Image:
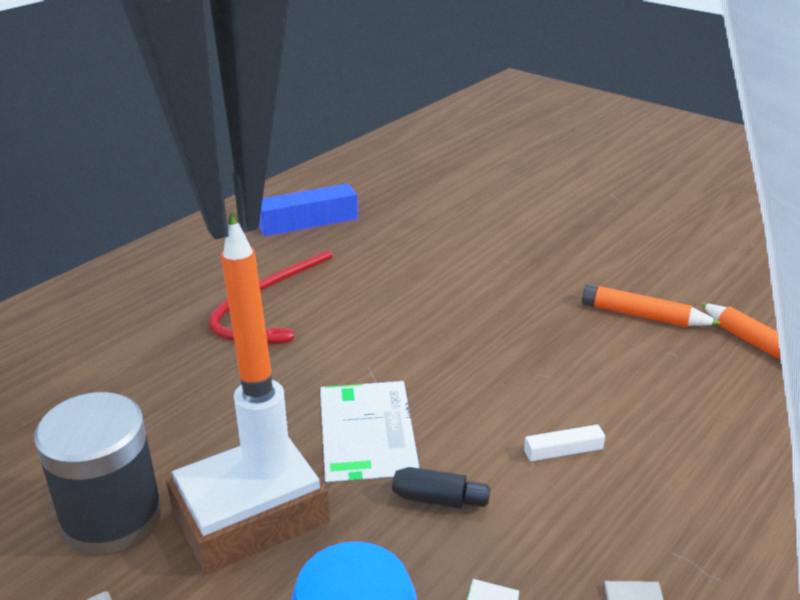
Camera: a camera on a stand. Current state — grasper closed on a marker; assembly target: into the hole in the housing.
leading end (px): [257, 389]
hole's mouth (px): [258, 393]
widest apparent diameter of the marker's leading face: 27 px
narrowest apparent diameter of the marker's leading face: 14 px
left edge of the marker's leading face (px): [244, 391]
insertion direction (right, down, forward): [0.01, 0.84, 0.54]
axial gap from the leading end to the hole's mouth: 2.4 mm
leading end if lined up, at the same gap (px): [258, 389]
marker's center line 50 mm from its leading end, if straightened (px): [248, 306]
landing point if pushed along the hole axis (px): [258, 393]
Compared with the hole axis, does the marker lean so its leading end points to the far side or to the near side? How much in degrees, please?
near side, 5°
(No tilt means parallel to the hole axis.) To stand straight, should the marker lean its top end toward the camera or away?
toward
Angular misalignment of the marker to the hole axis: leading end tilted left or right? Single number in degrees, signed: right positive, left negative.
1
